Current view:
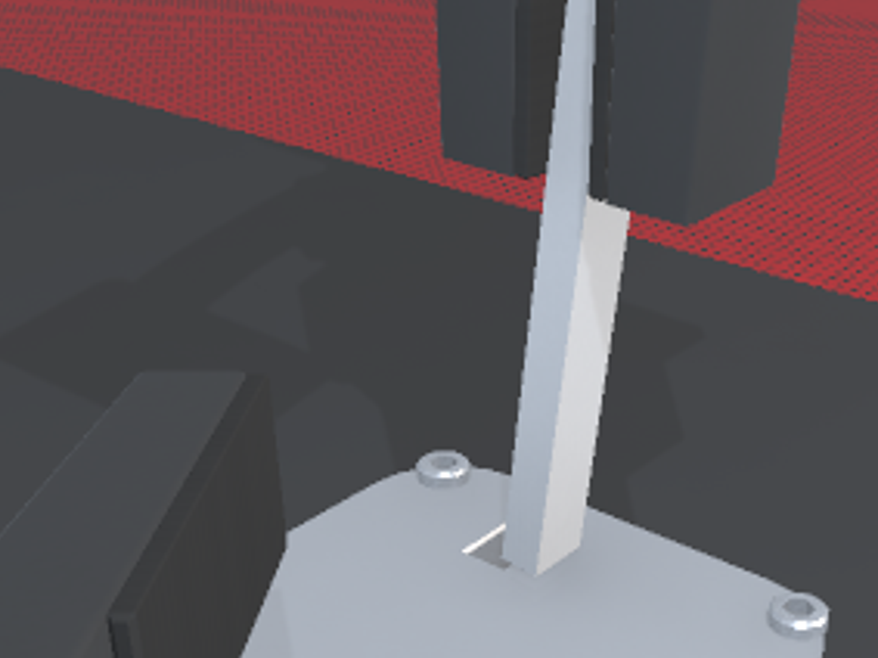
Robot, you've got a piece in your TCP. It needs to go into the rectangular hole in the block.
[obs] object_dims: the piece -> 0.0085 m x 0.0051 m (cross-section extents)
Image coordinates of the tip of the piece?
[540, 553]

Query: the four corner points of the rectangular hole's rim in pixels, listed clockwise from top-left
[466, 551], [514, 519], [550, 535], [503, 567]

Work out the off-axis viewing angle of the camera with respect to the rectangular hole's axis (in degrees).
57.6 deg

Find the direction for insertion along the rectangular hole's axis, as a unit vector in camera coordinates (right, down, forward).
[-0.05, 0.87, 0.50]

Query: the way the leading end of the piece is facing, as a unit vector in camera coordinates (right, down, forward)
[-0.14, 0.83, 0.54]

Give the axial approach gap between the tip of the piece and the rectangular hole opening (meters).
0.0004 m

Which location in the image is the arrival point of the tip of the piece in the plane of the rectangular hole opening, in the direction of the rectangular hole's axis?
[540, 557]

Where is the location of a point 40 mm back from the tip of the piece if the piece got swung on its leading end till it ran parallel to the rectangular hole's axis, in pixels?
[547, 233]

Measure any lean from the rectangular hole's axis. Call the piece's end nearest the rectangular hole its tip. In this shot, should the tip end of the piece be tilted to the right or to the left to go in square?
It should be tilted to the right.

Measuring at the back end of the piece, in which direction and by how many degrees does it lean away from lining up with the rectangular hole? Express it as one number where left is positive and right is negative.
-5.2°

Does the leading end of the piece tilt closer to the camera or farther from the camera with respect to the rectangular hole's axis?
farther

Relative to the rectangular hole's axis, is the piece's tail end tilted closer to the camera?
yes

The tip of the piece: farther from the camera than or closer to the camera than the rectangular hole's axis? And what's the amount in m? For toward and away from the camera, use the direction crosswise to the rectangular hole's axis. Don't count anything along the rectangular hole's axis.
closer, 0.0030 m

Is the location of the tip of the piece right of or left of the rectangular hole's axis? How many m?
right, 0.0038 m

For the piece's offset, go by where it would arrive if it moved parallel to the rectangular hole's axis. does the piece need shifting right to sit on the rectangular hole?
no

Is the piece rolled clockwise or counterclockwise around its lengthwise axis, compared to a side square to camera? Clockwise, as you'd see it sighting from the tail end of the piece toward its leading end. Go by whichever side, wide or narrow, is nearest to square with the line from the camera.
clockwise
